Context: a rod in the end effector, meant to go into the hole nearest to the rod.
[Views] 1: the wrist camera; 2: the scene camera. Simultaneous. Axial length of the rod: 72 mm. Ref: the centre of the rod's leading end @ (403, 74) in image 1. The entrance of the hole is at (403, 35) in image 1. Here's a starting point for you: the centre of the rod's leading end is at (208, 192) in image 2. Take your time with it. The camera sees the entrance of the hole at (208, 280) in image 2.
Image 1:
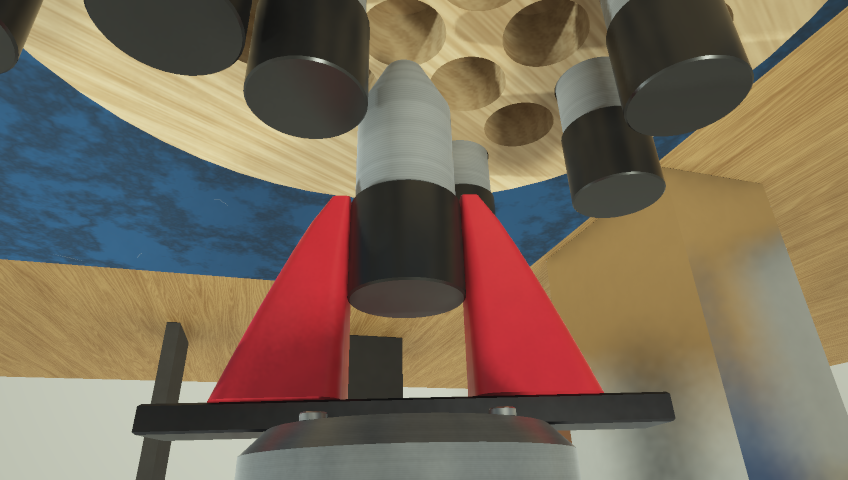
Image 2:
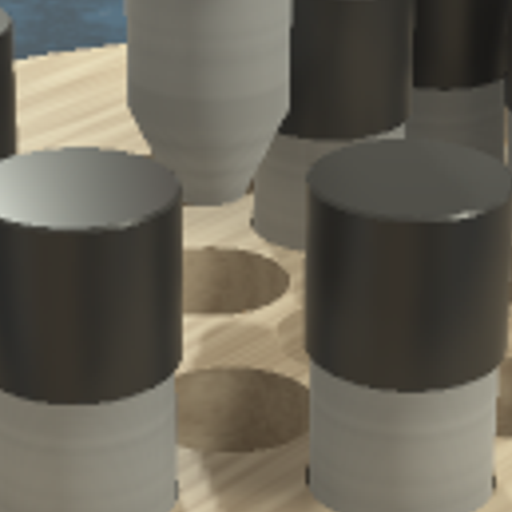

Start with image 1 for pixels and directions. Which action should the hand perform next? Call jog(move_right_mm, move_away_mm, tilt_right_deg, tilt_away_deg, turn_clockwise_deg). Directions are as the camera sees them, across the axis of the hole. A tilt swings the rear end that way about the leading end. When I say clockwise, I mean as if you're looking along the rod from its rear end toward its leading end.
jog(-0.1, 0.0, 0, 0, 0)
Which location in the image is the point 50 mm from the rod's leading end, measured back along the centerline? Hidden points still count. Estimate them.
(405, 221)
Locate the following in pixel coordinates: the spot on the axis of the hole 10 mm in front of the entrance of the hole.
(403, 58)
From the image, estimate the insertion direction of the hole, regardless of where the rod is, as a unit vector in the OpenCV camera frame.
[-0.03, -0.90, 0.44]
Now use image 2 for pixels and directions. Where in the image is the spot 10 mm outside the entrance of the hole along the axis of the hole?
(208, 225)
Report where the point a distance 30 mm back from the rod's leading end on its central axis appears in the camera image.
(208, 19)
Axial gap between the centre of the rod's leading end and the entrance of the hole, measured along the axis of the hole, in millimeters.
16.1 mm
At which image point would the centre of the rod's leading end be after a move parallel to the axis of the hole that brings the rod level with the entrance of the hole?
(208, 280)
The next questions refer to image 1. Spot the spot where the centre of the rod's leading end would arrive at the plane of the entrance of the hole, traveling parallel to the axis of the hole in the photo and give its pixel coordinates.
(403, 35)
